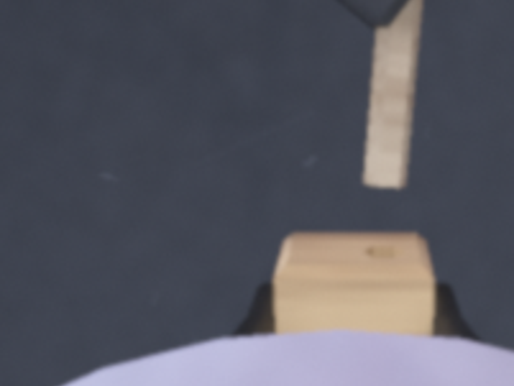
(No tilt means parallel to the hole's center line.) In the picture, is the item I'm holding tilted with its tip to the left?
Yes
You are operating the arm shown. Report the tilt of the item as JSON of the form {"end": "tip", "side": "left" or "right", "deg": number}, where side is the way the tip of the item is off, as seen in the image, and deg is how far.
{"end": "tip", "side": "left", "deg": 4}
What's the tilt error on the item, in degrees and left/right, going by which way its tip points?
4° left
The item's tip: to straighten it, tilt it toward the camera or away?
Away, by 10°.
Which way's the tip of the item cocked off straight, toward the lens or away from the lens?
Toward
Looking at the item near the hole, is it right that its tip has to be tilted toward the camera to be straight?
No
